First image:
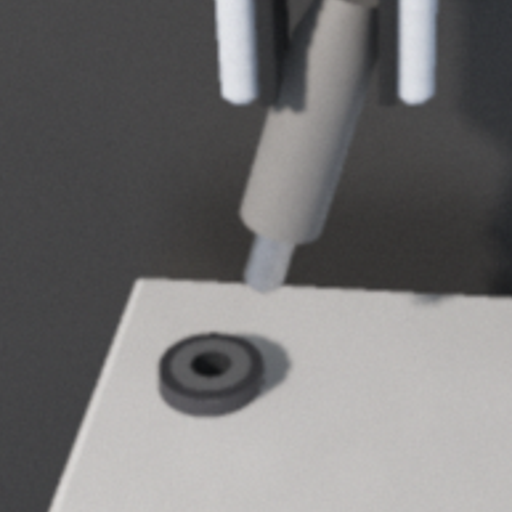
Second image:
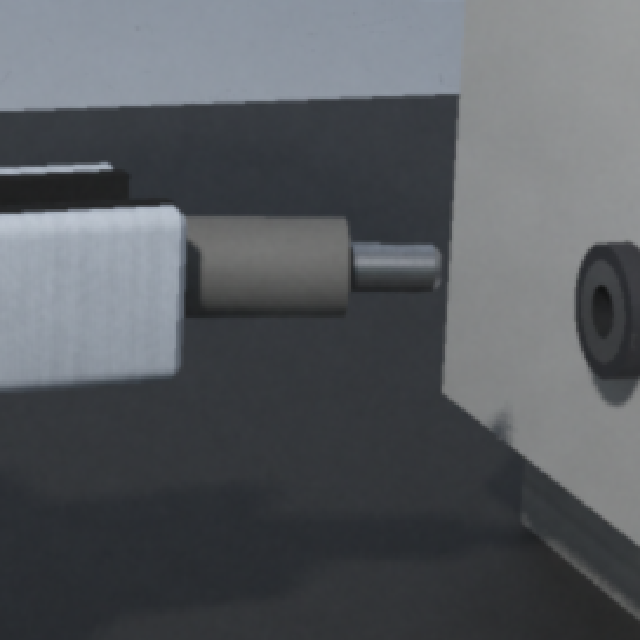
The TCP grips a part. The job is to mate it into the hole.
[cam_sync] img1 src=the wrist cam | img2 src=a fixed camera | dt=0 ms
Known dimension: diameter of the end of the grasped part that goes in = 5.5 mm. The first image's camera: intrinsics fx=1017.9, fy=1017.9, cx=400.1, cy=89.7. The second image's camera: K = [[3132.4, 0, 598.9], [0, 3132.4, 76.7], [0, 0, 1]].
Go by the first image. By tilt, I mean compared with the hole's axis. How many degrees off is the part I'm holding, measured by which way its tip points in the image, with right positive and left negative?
-13°
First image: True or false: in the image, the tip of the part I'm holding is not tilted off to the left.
False
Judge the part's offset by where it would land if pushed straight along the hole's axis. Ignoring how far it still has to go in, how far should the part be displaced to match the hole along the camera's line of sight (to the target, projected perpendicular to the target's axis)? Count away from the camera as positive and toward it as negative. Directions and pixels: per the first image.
+4.8 mm
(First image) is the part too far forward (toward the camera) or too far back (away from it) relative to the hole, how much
too far forward, 4.8 mm
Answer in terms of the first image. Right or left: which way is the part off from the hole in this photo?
It's off to the right.
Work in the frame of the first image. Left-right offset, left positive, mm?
-7.0 mm
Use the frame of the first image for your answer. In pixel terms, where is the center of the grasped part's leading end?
[261, 284]
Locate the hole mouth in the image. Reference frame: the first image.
[211, 364]
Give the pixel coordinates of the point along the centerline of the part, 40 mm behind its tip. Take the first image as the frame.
[340, 29]
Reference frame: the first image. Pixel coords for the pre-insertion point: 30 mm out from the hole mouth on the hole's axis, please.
[212, 190]
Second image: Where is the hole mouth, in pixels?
[602, 311]
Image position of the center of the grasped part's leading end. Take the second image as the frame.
[439, 268]
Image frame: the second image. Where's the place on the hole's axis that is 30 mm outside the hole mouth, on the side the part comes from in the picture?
[356, 324]
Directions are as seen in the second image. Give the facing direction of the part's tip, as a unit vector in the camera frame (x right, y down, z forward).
[0.98, 0.02, 0.20]
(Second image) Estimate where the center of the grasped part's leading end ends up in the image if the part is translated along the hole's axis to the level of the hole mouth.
[578, 262]
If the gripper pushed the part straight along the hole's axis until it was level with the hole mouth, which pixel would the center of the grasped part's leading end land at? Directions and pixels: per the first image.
[258, 384]
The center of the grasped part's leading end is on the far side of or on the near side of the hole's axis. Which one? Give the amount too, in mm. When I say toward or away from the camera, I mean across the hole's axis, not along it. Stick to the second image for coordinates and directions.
far side, 6.1 mm
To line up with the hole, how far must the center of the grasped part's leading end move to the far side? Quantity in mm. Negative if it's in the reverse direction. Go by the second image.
-6.1
